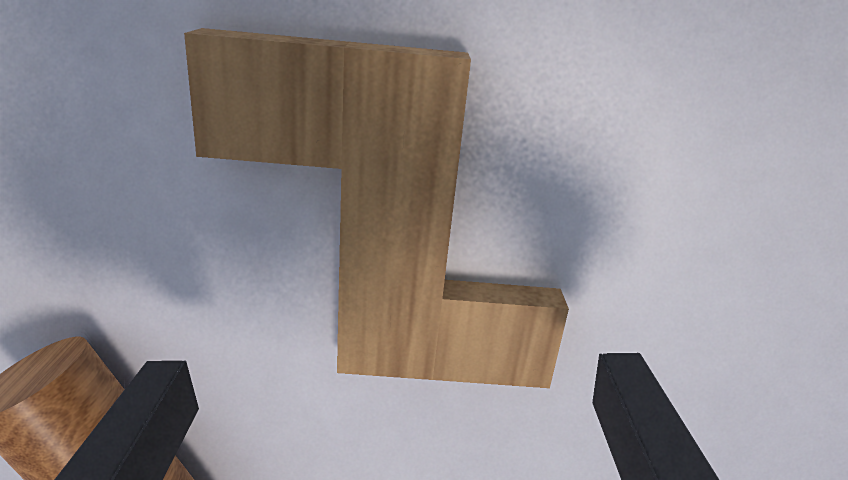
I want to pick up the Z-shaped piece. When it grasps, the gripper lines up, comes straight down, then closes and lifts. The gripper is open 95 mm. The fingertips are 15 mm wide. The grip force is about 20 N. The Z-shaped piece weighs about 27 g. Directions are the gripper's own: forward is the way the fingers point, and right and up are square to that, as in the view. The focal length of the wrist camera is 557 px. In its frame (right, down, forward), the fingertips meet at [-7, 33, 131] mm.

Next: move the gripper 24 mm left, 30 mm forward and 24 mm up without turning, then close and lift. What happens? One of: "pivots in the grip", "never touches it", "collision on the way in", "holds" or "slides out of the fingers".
holds

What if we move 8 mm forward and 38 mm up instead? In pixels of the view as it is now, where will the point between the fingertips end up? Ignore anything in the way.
[386, 221]
